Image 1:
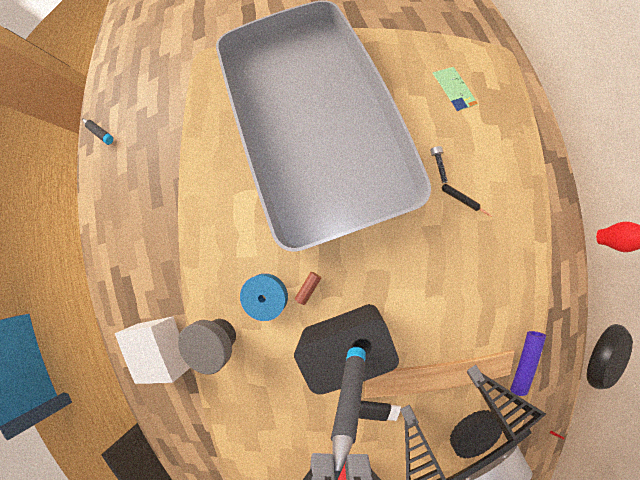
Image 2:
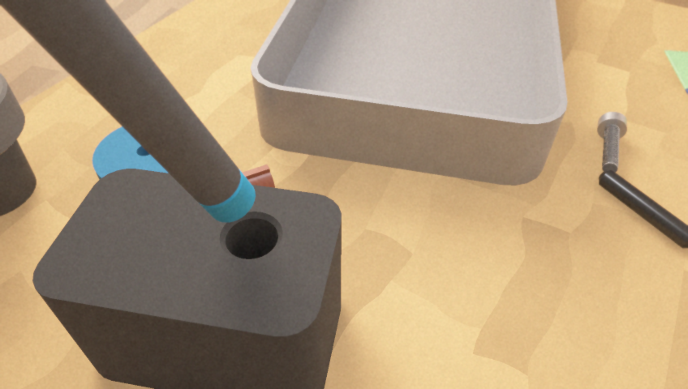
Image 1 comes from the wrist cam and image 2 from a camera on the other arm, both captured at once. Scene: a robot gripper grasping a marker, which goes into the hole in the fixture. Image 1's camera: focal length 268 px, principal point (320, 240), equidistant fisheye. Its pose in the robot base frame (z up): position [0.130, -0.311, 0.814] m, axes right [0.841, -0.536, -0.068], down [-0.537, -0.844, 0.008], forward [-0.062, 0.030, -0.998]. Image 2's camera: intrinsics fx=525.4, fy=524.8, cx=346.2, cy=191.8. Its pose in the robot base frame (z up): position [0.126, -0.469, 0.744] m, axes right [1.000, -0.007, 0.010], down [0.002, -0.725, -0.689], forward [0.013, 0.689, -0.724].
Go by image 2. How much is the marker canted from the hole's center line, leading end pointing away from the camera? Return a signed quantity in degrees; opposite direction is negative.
6
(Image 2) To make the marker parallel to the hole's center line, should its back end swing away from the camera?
yes
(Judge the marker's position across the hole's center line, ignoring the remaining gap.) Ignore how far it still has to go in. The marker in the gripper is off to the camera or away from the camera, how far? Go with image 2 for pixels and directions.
Away from the camera, 3.8 mm.
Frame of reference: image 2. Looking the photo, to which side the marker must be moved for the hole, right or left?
Right
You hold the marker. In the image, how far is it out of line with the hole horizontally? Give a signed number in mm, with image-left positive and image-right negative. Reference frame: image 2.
+2.5 mm
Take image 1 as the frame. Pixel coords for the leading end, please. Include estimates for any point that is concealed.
(356, 353)
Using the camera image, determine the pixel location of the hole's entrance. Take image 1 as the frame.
(362, 348)
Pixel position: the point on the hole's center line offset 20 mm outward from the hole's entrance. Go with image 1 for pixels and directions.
(364, 361)
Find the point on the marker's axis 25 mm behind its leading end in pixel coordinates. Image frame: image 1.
(352, 380)
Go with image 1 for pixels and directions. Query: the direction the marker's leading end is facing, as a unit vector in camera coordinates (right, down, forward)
[0.20, -0.32, 0.93]
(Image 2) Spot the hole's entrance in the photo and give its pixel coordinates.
(251, 235)
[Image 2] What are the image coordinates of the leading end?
(234, 202)
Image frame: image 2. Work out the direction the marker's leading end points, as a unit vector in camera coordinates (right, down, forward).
[0.27, 0.51, 0.82]
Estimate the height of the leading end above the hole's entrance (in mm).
8.9
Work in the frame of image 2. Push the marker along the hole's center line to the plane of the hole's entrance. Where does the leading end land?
(239, 225)
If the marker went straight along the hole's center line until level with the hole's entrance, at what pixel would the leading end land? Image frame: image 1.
(355, 347)
